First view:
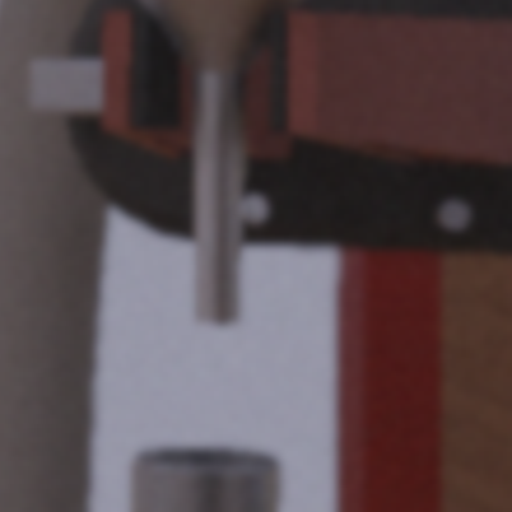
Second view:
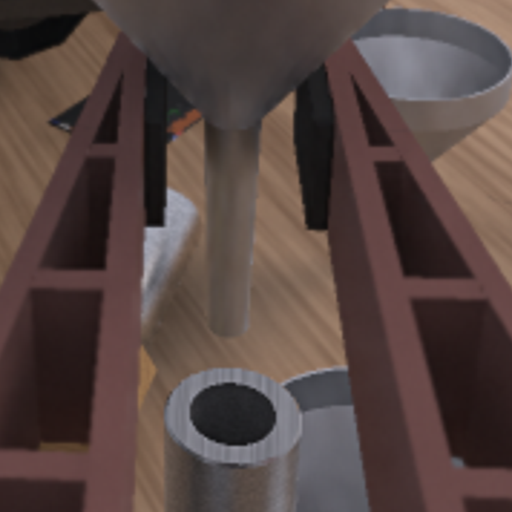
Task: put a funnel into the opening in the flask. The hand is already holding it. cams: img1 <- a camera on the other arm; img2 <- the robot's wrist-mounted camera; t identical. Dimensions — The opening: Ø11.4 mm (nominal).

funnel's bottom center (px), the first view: [217, 322]
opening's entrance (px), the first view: [206, 457]
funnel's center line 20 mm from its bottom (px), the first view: [219, 158]
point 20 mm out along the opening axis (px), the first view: [207, 291]
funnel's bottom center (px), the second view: [227, 323]
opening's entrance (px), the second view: [232, 413]
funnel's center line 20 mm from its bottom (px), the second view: [230, 192]
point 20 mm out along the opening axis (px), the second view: [236, 294]
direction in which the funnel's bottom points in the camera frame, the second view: [0.05, 0.89, 0.46]
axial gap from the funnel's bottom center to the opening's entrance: 16.2 mm
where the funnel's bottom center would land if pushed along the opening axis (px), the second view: [224, 419]
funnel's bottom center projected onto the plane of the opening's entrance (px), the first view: [216, 456]

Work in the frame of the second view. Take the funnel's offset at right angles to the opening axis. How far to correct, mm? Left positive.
-1.0 mm

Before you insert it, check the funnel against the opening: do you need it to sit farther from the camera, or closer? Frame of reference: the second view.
Farther

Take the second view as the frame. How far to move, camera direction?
1.2 mm away from the camera.
